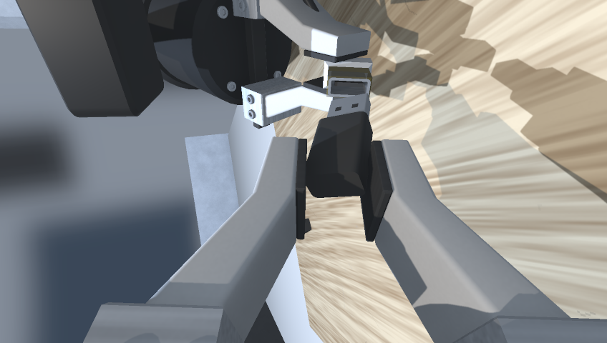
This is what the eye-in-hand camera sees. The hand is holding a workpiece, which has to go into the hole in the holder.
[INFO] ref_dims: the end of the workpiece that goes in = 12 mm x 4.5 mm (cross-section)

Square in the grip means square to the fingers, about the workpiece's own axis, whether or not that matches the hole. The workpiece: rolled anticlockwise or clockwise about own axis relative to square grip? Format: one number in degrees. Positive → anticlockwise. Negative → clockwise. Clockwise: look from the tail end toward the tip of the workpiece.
+23.4
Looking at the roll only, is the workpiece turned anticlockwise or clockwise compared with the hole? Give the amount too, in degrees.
Anticlockwise, 21.7°
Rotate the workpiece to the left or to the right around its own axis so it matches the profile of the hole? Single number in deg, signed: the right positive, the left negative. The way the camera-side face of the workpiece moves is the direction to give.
+21.7
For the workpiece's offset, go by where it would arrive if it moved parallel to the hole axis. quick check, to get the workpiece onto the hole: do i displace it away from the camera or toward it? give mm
toward the camera, 2.2 mm
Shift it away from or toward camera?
Toward
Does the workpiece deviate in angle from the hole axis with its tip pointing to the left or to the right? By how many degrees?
Right, 11.9°
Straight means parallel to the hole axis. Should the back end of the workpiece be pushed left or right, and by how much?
Right, 11.9°
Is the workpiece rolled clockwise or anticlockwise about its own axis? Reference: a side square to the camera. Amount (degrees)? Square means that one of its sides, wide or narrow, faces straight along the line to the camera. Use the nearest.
Anticlockwise, 25.4°
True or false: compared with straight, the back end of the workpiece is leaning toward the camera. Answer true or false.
false
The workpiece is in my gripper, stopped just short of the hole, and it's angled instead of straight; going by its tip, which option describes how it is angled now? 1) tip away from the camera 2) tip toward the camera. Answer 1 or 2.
2
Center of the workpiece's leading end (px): x=350, y=102
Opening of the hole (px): x=348, y=88
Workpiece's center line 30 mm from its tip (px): x=336, y=171
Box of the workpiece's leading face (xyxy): [331, 92, 371, 111]
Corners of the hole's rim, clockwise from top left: x=331, y=80, x=368, y=81, x=366, y=95, x=330, y=93
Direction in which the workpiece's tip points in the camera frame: [0.23, -0.75, 0.62]
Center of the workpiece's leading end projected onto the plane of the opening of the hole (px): x=349, y=94
